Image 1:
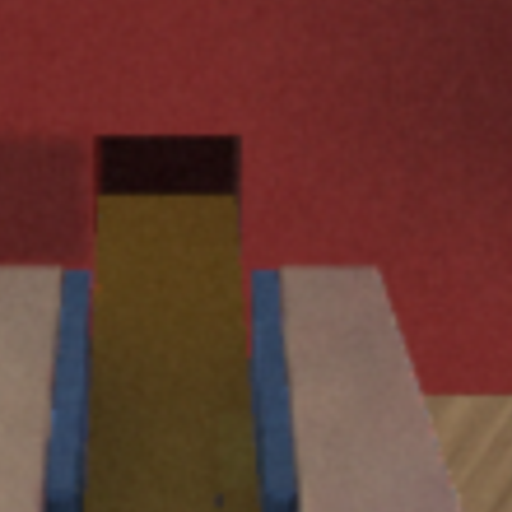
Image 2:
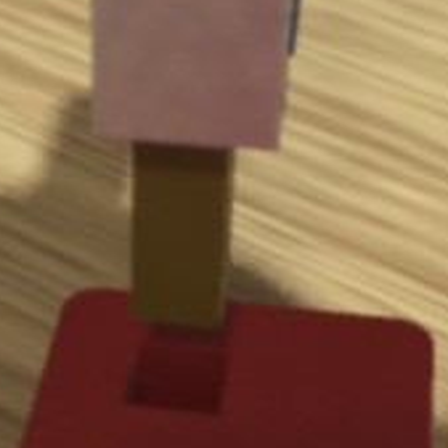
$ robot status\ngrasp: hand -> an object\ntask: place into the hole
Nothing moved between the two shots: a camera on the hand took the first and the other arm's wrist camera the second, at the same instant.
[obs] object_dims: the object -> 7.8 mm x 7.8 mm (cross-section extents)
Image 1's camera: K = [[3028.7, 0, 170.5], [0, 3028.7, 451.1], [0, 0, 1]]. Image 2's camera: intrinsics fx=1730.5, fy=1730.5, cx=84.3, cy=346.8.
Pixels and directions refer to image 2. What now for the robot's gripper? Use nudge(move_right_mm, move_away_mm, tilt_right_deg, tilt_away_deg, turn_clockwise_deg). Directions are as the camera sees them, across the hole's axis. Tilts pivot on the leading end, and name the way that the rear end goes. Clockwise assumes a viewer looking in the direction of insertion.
nudge(-0.1, 0.0, 0, 0, 0)
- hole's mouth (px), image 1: (167, 205)
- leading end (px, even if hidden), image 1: (166, 257)
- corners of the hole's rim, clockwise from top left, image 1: (93, 135), (242, 135), (240, 274), (94, 274)
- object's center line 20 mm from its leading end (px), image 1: (169, 393)
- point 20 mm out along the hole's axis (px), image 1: (167, 329)
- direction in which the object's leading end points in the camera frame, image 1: [-0.01, -0.41, 0.91]
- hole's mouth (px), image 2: (176, 378)
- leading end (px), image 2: (180, 300)
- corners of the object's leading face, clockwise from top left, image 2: (147, 273), (223, 280), (214, 328), (135, 320)
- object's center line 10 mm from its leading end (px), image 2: (183, 208)
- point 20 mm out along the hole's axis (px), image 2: (183, 199)
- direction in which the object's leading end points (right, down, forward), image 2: [0.01, 0.77, 0.64]
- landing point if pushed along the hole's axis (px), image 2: (177, 378)
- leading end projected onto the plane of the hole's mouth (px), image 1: (167, 204)

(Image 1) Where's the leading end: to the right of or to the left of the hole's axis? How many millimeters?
0 mm
